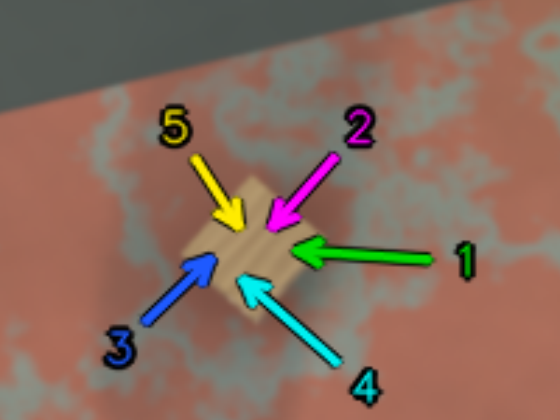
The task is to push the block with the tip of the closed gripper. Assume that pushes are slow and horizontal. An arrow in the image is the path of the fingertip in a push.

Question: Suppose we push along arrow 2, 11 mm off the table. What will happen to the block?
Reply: It slides along with almost no turn.
